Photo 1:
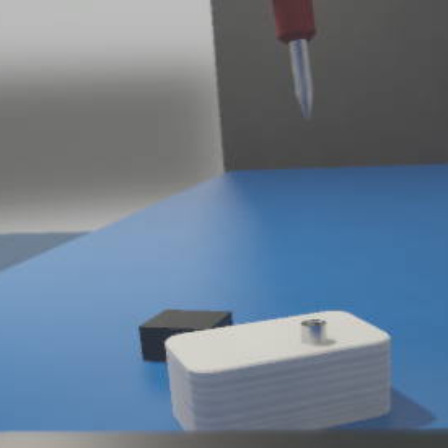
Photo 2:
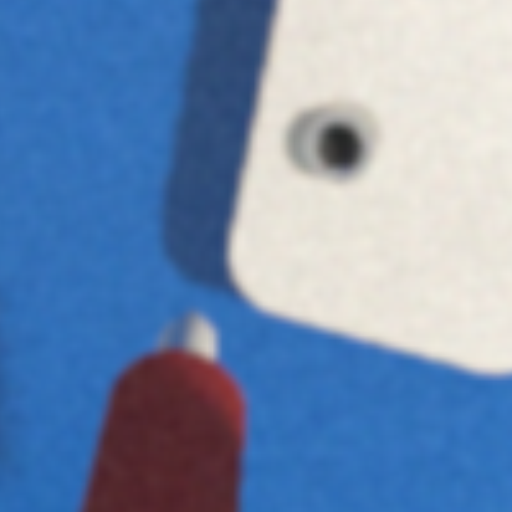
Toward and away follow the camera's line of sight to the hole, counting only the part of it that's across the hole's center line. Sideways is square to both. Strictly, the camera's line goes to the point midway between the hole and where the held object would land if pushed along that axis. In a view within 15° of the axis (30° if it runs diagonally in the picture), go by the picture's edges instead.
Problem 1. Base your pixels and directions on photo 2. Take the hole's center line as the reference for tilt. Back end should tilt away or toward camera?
away
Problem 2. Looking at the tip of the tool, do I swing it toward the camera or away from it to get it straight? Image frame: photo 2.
Toward
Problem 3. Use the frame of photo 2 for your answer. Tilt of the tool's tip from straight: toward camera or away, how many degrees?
Away, 5°
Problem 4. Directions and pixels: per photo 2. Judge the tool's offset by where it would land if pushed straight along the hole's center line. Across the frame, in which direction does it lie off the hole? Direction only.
left
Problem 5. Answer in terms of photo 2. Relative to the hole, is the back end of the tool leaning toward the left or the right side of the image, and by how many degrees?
Toward the right side, 8 degrees
